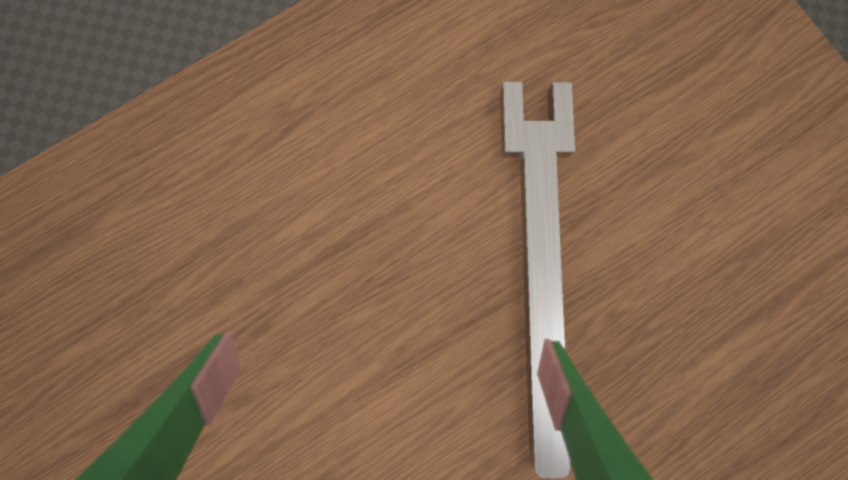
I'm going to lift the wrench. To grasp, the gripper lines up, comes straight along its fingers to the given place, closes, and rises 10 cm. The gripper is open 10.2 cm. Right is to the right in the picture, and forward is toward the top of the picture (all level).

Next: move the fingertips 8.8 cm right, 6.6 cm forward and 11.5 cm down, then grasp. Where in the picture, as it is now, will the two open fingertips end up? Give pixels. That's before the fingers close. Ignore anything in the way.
(461, 216) and (618, 220)

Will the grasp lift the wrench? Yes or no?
Yes

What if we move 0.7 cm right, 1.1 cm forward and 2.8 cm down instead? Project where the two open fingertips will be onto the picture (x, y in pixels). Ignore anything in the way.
(287, 311) and (536, 316)

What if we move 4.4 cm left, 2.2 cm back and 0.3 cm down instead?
(105, 416) and (408, 422)

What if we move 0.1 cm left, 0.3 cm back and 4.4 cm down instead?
(280, 342) and (508, 346)

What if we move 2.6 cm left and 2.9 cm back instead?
(152, 441) and (464, 446)

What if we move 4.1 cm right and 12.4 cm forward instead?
(365, 7) and (637, 14)

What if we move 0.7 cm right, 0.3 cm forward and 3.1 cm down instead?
(288, 331) and (532, 335)

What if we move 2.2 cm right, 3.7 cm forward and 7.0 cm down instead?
(345, 256) and (539, 260)
